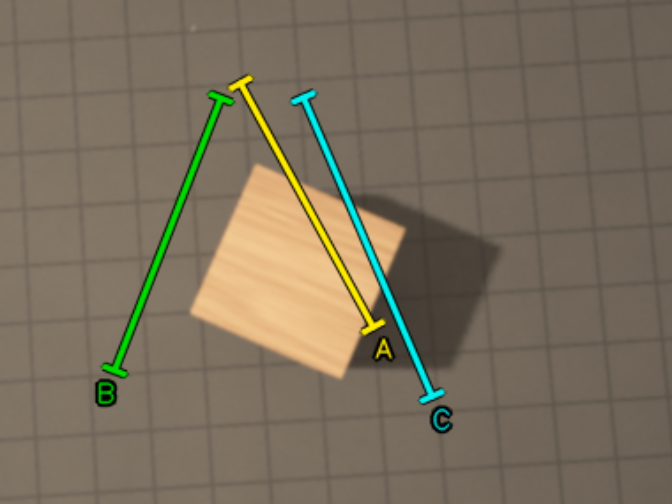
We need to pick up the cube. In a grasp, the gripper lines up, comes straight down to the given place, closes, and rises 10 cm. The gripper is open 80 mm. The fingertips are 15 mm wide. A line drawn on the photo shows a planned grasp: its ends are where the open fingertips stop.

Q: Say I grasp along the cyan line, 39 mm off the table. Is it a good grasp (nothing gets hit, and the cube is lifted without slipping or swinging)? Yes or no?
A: No
